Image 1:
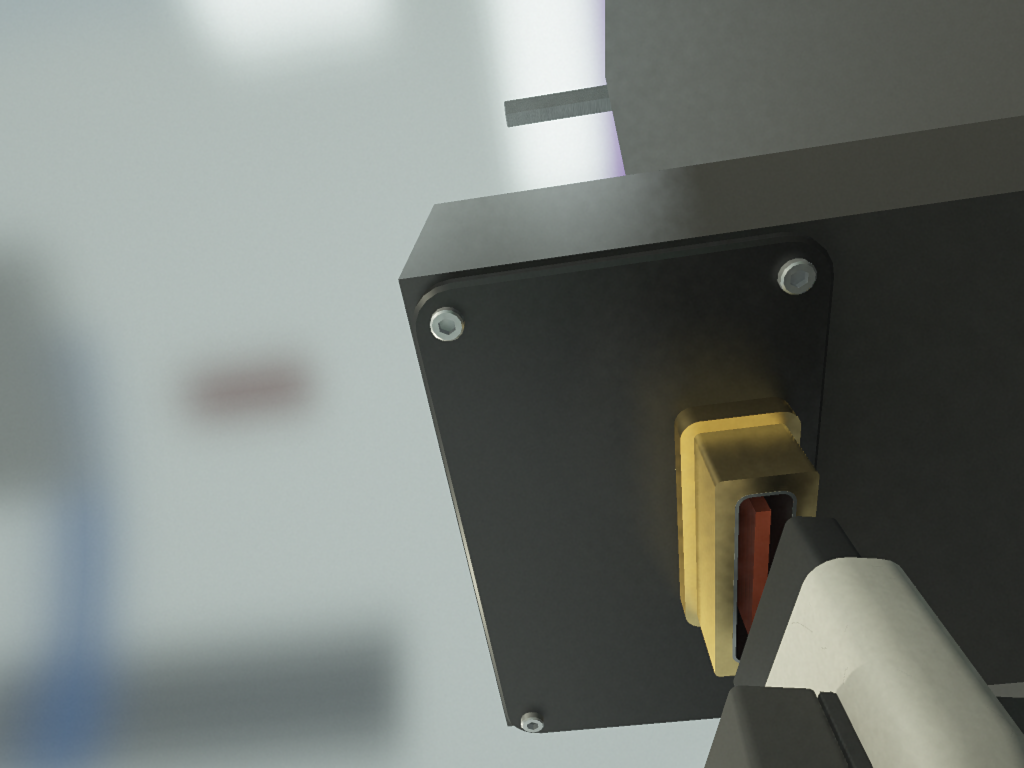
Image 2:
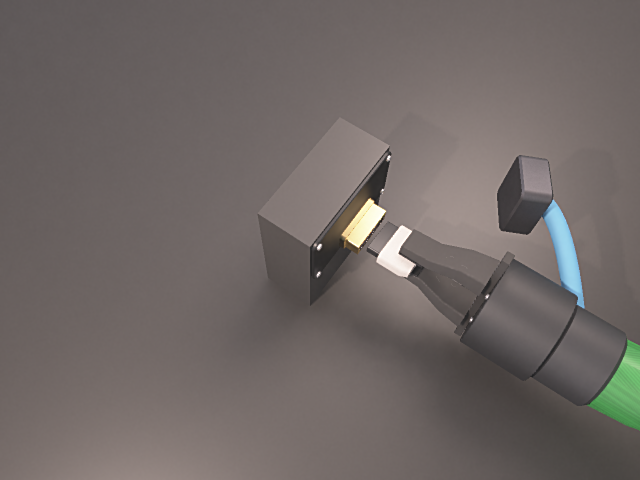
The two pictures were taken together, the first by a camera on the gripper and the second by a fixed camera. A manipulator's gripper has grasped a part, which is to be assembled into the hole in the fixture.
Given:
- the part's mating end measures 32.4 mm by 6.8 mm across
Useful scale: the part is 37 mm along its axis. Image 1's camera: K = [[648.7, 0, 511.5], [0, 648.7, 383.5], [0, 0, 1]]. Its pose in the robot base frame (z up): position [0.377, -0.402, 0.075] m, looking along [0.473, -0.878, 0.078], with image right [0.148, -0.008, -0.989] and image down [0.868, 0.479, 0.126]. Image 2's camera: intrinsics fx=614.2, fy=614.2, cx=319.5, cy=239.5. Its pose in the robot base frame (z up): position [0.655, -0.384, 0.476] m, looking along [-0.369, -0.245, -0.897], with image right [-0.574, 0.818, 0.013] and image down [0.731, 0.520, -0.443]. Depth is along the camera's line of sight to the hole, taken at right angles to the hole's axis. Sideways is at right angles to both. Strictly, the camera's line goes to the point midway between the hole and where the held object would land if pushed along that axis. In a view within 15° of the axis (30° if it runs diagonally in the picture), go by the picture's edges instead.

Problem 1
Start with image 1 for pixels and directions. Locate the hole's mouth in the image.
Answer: [762, 584]
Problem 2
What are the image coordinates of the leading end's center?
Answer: [781, 608]
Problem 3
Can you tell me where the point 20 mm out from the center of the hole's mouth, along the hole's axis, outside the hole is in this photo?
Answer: [818, 711]
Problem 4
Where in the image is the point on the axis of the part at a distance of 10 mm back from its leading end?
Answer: [810, 670]
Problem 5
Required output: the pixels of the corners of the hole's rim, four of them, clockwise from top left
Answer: [738, 498], [793, 492], [781, 657], [735, 662]
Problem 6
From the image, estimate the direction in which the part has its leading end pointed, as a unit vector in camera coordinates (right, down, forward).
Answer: [0.00, -0.47, 0.88]
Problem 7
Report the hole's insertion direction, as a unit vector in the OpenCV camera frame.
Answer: [0.01, -0.48, 0.88]
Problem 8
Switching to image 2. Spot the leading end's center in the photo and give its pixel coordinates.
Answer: [377, 236]
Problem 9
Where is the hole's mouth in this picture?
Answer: [371, 232]
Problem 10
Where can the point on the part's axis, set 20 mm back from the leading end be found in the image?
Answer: [399, 249]
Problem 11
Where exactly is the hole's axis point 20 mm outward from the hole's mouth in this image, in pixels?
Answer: [393, 246]
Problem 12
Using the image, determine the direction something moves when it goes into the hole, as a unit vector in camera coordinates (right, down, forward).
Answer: [-0.82, -0.52, 0.25]
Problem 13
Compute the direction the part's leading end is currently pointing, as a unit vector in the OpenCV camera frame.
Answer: [-0.82, -0.51, 0.23]
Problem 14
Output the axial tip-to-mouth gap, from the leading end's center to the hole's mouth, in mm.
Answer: 4.9 mm
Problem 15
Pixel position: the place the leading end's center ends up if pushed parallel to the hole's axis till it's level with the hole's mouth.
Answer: [372, 232]
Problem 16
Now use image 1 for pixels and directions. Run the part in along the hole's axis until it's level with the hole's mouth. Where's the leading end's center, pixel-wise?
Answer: [769, 581]
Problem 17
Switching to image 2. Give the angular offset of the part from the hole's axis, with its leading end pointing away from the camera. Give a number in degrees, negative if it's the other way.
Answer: -1
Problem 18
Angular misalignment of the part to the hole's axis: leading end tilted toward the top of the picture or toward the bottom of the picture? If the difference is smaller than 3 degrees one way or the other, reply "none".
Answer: none
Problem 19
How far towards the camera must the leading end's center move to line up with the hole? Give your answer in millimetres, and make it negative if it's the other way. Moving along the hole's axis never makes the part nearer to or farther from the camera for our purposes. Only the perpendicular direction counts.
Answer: +1.1
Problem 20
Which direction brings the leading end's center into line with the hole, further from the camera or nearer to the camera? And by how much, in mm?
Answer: Nearer, 1.1 mm
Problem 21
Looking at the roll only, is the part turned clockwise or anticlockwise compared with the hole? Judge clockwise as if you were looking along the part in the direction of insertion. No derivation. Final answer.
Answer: Clockwise
